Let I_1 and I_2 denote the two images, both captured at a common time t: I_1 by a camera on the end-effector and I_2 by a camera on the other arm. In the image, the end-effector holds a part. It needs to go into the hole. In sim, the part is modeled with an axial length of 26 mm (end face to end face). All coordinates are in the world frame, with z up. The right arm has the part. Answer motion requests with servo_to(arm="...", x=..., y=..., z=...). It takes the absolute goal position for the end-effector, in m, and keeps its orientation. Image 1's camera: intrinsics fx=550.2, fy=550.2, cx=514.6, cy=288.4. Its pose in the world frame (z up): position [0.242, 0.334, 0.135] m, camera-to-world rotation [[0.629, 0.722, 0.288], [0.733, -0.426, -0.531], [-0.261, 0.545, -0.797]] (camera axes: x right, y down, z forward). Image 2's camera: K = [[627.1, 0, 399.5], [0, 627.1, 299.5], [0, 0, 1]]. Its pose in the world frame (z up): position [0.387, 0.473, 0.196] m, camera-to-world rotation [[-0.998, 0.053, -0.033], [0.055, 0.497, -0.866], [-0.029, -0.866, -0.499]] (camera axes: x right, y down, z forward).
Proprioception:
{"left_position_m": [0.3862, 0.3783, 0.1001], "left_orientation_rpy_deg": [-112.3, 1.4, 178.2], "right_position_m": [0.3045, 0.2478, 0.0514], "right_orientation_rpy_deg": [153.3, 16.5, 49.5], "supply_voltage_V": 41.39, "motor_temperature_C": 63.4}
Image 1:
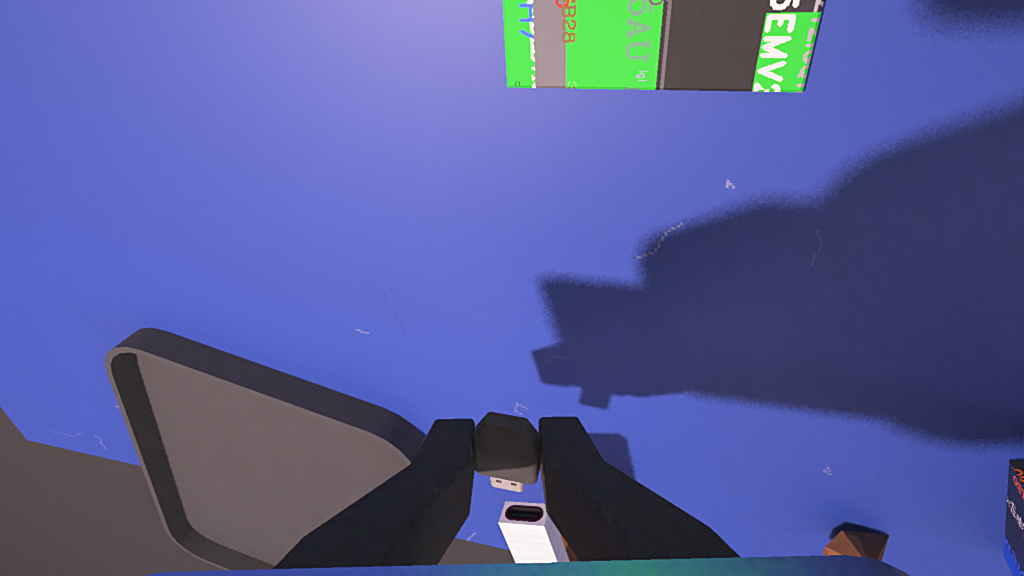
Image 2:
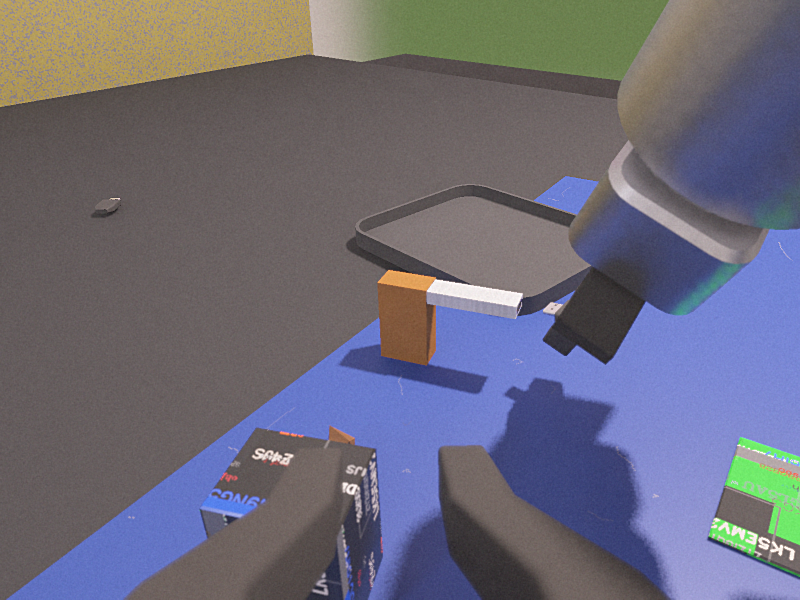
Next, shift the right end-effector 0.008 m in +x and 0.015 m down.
servo_to(arm="right", x=0.3125, y=0.2478, z=0.0364)
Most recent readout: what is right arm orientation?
[153.3, 16.5, 49.5]
